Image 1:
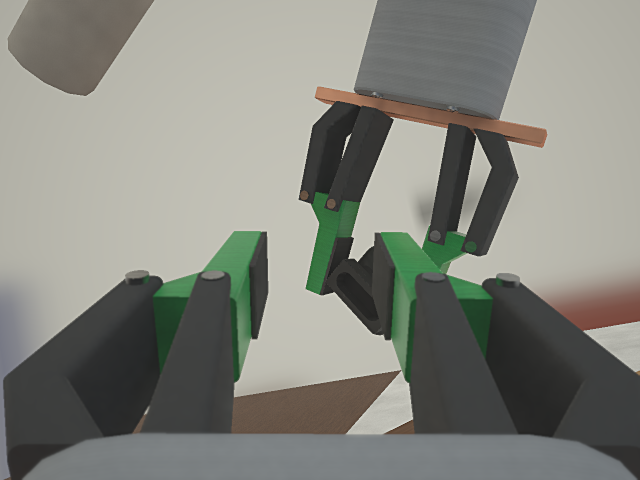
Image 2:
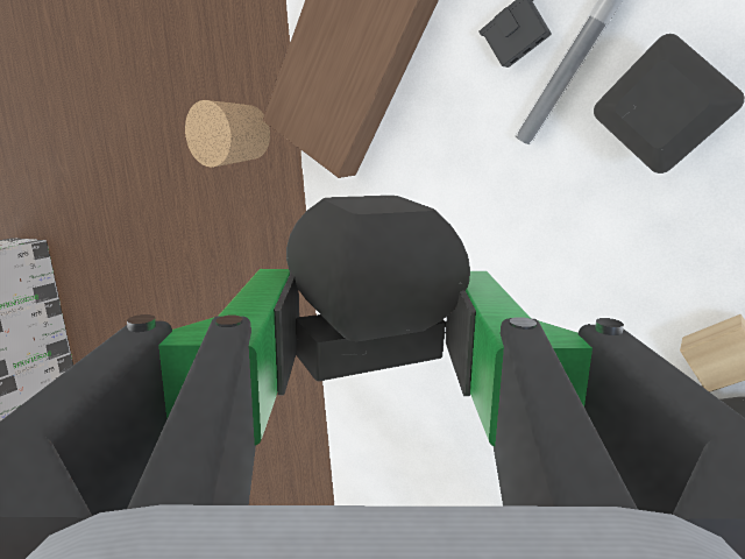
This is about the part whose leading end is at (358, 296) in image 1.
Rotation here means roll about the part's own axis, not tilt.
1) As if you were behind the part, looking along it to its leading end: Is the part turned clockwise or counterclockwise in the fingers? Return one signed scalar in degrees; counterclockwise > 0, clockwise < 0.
26
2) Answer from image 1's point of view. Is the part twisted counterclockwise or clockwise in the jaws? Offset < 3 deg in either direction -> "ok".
Clockwise
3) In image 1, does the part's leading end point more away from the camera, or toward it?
Toward
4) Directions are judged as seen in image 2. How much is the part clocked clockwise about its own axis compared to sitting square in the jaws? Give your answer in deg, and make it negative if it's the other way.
-26
